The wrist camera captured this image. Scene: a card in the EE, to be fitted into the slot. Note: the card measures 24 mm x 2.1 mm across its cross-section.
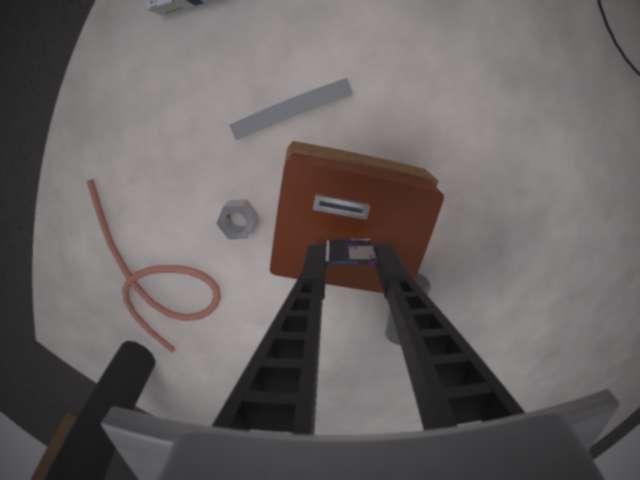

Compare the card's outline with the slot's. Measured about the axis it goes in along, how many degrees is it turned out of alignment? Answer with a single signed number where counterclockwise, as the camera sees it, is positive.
+12 degrees
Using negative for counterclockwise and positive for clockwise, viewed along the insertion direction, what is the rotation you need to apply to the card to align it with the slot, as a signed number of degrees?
+12°
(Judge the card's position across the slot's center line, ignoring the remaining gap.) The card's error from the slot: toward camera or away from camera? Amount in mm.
Away from camera, 19 mm.
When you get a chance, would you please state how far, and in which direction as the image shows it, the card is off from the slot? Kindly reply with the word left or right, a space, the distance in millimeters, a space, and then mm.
right 2 mm
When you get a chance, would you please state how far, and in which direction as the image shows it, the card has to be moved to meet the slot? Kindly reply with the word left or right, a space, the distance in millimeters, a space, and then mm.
left 2 mm
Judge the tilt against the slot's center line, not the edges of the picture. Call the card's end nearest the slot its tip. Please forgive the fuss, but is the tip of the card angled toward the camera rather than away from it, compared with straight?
No
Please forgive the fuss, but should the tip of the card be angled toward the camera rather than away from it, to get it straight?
Yes
